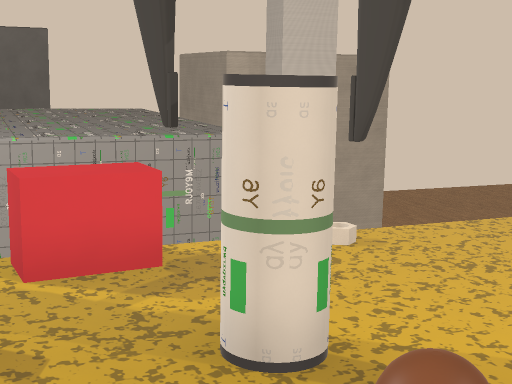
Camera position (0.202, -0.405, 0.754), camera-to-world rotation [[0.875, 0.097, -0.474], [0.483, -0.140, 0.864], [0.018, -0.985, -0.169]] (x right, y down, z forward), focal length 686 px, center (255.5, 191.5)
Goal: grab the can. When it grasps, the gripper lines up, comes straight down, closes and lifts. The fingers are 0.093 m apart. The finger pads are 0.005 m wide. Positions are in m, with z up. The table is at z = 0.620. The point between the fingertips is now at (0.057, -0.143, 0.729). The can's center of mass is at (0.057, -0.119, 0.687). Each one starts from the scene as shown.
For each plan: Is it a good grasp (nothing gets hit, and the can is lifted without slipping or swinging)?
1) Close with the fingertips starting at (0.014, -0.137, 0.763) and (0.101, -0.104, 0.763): No.
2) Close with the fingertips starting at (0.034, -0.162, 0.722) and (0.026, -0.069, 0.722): No.
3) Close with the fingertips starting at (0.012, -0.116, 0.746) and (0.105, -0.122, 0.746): Yes.
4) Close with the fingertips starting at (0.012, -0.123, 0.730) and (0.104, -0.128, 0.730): Yes.
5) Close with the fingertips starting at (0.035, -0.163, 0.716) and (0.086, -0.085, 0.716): Yes.
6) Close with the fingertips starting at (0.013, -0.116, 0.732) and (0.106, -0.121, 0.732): Yes.
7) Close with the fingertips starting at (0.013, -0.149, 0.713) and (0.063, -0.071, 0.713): No.
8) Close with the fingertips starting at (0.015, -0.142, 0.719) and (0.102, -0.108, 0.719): Yes.
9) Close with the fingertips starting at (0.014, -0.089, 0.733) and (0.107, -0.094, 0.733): No.
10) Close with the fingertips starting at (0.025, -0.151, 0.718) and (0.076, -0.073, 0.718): Yes.
